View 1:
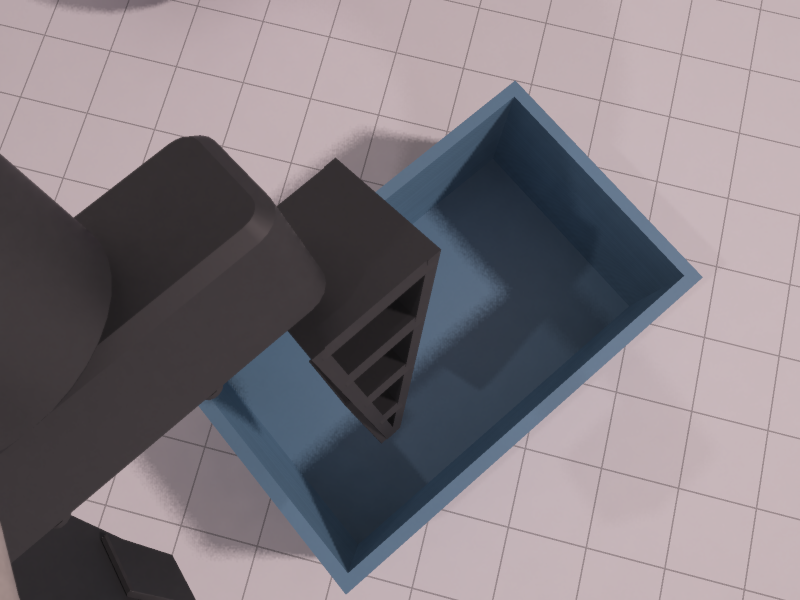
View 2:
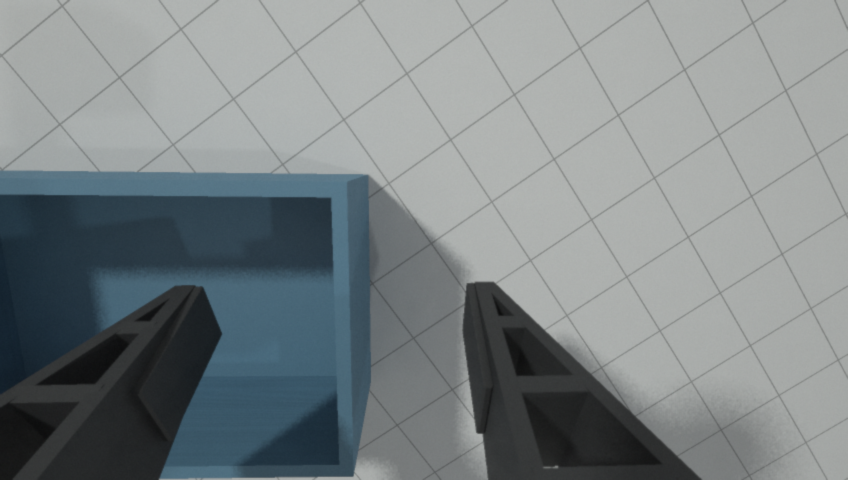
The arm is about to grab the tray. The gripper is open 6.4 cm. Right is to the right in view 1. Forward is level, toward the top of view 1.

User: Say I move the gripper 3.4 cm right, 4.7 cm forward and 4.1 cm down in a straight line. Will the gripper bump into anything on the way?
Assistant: Yes
